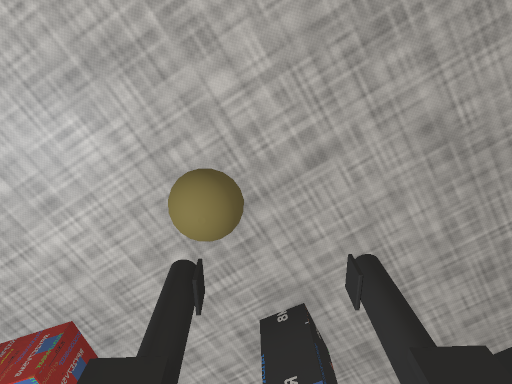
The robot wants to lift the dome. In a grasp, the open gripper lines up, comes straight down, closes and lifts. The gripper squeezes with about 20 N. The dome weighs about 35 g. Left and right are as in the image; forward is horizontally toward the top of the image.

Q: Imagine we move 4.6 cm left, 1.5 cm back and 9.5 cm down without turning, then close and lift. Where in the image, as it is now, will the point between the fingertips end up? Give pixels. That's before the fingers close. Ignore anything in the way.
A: (204, 215)

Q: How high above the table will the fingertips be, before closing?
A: 2.1 cm

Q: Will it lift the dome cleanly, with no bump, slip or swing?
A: No

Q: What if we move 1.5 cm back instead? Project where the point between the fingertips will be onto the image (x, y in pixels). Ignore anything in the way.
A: (274, 299)

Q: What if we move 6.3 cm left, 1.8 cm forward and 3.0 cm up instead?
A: (108, 282)

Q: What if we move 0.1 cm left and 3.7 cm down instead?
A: (269, 235)

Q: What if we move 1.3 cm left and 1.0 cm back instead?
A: (248, 290)

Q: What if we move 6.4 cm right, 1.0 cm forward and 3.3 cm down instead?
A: (386, 221)

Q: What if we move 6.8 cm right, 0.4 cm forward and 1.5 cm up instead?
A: (437, 283)
